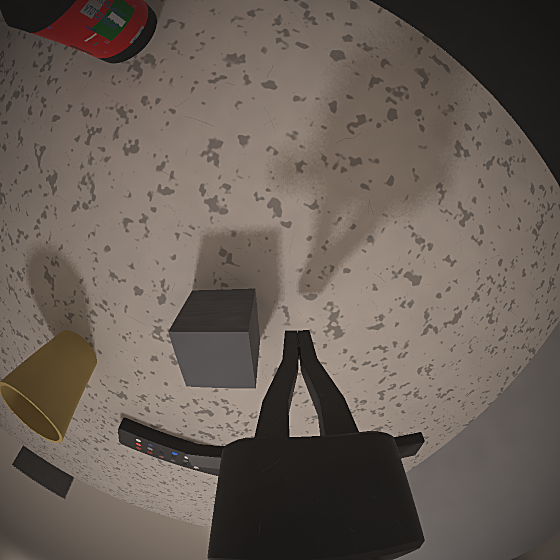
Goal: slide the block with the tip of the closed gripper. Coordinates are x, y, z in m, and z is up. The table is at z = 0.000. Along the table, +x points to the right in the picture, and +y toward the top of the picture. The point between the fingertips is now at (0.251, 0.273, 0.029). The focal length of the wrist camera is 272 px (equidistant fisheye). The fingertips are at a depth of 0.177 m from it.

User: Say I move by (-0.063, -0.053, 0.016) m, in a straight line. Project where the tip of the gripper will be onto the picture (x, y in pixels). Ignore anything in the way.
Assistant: (211, 403)

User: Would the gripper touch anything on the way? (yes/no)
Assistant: yes
